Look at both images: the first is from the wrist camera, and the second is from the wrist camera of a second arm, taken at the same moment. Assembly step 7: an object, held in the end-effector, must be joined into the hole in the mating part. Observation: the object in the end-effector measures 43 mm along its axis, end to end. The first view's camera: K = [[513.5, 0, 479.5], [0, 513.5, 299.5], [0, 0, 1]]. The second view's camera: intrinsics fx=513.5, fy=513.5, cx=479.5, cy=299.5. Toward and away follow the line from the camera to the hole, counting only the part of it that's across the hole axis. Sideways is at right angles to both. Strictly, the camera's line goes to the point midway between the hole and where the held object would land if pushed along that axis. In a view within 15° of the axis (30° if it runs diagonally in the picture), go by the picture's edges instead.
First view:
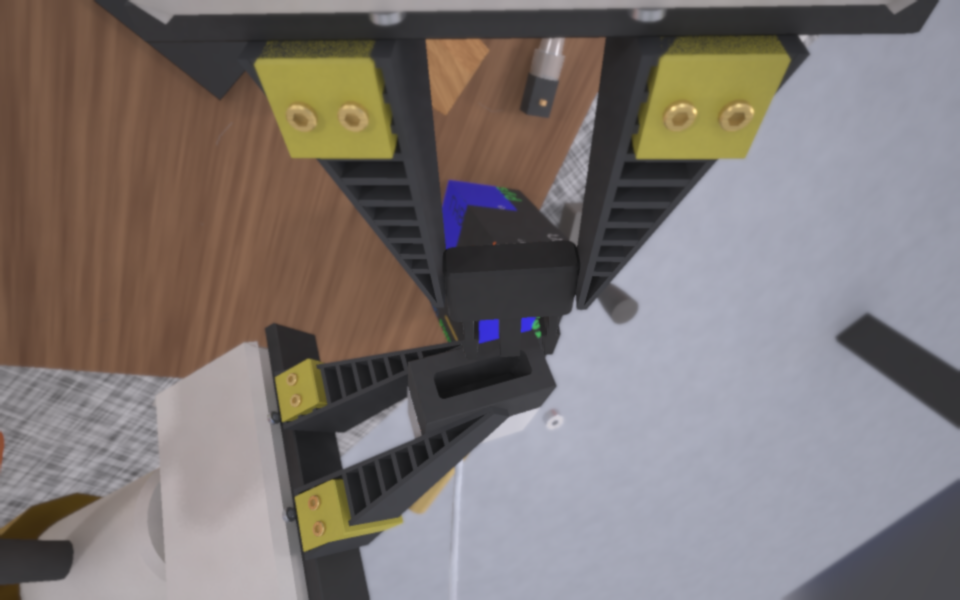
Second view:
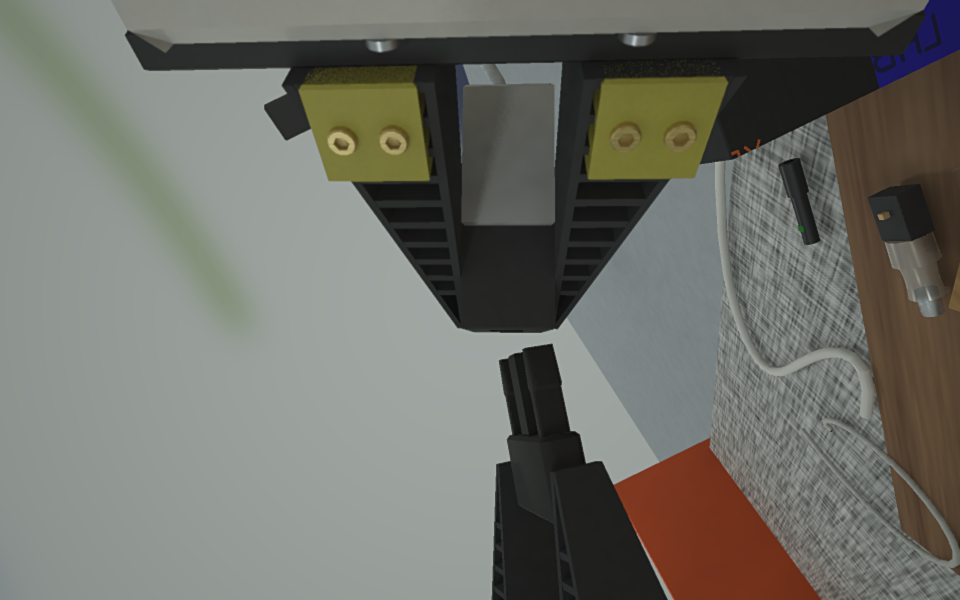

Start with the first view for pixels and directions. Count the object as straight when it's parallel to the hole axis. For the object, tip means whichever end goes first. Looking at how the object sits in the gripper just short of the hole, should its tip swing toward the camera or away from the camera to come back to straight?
Its tip should swing 4° away from the camera.
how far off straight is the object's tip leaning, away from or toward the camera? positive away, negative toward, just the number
-4°
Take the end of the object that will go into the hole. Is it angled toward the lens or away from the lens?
Toward the lens
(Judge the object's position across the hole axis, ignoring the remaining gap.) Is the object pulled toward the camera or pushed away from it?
pushed
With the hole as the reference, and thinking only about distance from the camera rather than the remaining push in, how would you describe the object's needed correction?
Closer to the camera
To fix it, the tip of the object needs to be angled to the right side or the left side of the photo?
It needs to be angled to the left side.
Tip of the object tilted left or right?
Right
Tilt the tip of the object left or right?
Left
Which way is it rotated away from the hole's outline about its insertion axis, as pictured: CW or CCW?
CW
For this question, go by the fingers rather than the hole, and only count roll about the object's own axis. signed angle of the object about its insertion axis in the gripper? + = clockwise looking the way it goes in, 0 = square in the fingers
-6°
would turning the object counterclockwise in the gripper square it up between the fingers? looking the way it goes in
no
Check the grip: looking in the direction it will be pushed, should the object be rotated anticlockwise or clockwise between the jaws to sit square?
It should be rotated clockwise between the jaws.
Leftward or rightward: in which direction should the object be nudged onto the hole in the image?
Leftward
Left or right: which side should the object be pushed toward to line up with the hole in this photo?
left
